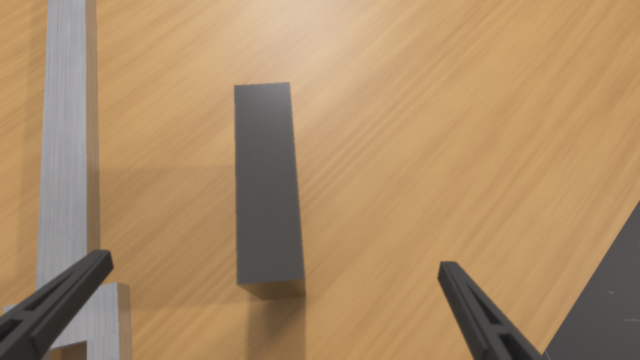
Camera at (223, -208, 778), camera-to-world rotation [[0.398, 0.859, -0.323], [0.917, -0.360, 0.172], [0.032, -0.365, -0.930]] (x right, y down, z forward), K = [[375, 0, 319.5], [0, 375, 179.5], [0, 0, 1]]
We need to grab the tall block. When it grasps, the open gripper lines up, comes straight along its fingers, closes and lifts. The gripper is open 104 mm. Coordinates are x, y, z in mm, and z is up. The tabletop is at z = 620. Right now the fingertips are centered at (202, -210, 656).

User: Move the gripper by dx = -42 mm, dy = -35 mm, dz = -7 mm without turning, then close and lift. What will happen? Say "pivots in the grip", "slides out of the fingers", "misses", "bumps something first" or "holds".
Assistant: bumps something first
